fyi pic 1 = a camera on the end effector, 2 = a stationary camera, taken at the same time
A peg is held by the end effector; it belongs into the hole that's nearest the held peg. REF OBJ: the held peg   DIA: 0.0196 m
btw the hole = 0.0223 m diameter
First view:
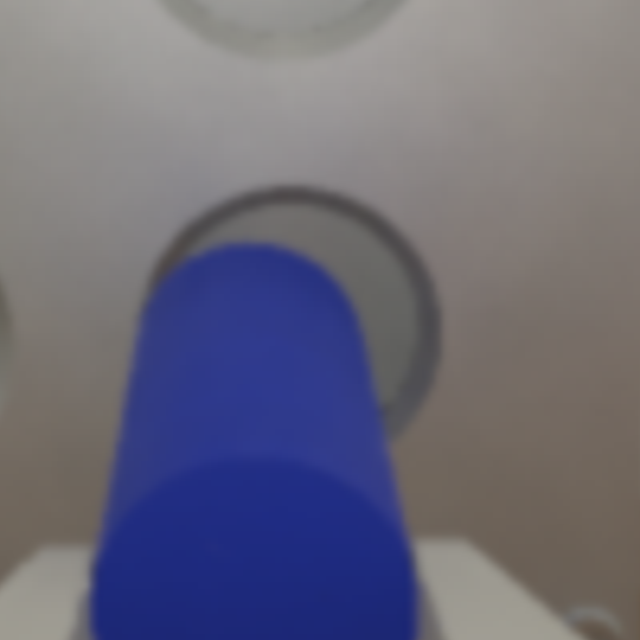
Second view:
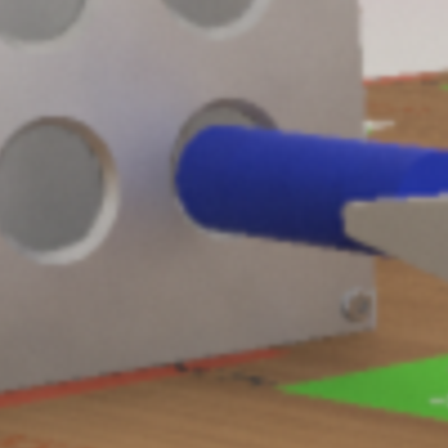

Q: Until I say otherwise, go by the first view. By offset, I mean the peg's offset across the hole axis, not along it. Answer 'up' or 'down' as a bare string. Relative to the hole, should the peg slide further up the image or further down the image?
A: up
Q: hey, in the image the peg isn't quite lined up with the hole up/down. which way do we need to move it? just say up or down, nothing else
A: up
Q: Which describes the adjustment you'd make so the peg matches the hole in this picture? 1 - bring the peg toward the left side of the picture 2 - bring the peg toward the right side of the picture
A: 2
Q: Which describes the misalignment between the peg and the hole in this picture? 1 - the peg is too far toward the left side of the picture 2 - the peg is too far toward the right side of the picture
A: 1
